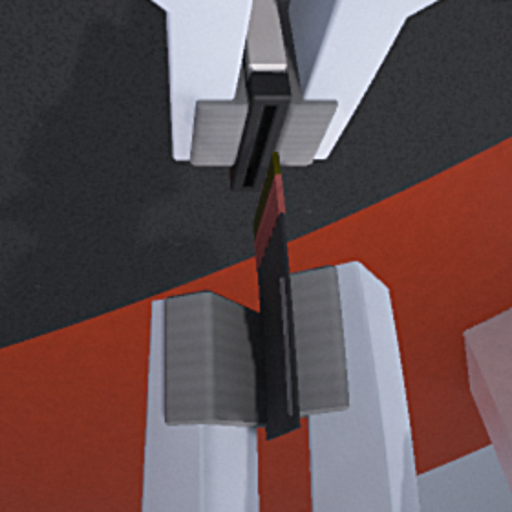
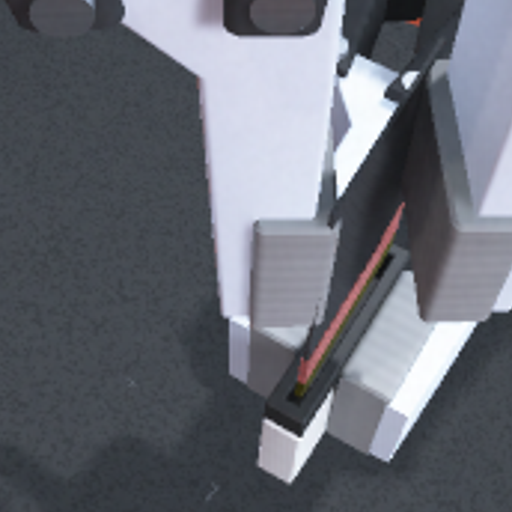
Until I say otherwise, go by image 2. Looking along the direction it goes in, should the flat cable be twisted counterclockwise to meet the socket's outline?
No.
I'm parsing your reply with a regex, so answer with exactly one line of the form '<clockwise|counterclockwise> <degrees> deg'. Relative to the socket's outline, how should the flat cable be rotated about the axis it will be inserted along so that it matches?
clockwise 2 deg
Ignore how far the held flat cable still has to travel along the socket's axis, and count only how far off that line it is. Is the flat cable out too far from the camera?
No
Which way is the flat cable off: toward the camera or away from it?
Toward the camera, 2 mm.
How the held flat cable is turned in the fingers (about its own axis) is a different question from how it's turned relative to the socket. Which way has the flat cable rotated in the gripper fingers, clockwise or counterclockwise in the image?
Clockwise
